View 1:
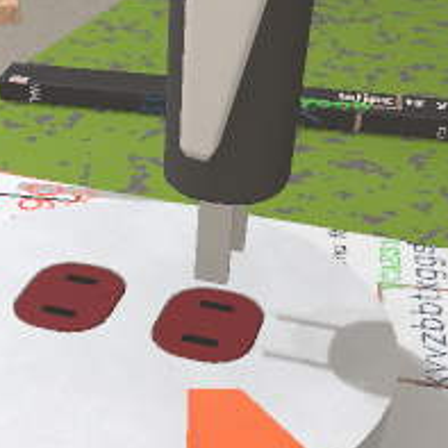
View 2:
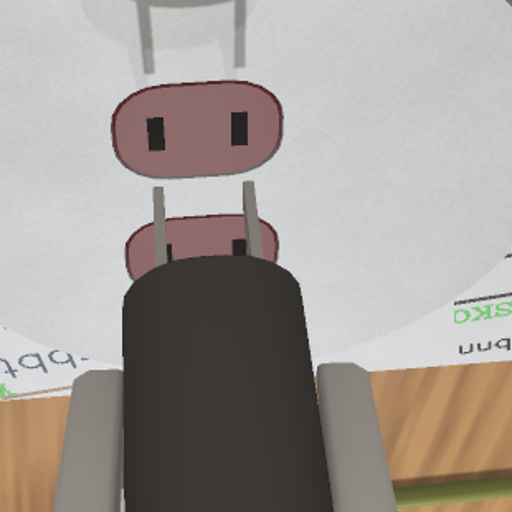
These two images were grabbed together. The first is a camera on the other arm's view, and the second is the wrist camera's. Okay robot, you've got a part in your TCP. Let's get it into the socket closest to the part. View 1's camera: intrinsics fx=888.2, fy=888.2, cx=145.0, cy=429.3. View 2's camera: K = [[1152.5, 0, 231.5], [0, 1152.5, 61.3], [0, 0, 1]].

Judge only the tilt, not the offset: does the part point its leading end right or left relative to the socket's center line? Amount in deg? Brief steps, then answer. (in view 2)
Leading end at (203, 196)
30 mm back along its center line: (218, 382)
If it were straight, that would be at (220, 383)
The difference has a component of 1.6 px left
At about 8.13 px/mm, that's 1.6 / 8.13 = 0.2 mm
Its tail end leans asin(0.2 / 30) = 0° that way
Final answer: 0 degrees
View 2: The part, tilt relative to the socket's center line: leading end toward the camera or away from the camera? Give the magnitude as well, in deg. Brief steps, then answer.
If it were straight, the part would be seen about 50° from end-on
It's seen about 49° from end-on
Its tail end leans 50 - 49 = 1° toward the camera, so its leading end points away from the camera
Final answer: Away, 1 degree
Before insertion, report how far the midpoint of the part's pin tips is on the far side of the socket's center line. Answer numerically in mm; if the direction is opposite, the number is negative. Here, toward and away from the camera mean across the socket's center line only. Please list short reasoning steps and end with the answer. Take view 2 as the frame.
View 2: leading end at (203, 196), socket at (197, 131)
View 1: leading end at (219, 264), socket at (208, 322)
Let g be the gap along the axis, d the offset away from view 2's camera, and s the offset to the right in view 2
s ≈ 0.0 mm
In view 2 it looks 9.3 mm out along the axis: 0.73 g + 0.69 d = 9.3
In view 1 it looks 1.3 mm across the axis (right is positive): -0.98 d - 0.19 s = 1.3
Solving: g = 14.0 mm, d = -1.3 mm
Final answer: -1.3
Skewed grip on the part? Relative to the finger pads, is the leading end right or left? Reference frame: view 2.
Left
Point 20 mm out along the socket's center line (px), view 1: (214, 236)
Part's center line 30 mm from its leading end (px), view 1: (232, 112)
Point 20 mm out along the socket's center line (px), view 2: (207, 235)
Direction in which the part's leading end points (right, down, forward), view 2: [-0.08, -0.68, 0.73]
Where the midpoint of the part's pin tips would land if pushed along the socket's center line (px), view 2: (197, 125)
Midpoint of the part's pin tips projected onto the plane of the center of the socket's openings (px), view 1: (215, 323)
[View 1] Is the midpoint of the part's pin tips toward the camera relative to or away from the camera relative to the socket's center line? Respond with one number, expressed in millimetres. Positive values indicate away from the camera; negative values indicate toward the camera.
-0.2
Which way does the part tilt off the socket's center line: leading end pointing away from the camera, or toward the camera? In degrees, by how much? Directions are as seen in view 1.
0 degrees
